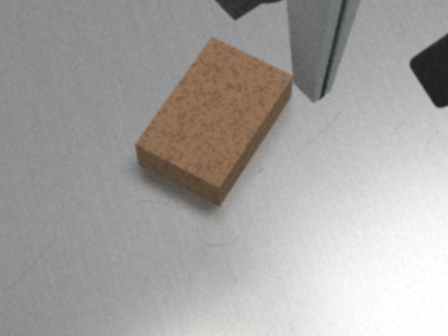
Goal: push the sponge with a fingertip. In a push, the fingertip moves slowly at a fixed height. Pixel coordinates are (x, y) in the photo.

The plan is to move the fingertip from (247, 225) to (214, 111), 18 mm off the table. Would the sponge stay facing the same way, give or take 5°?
No.
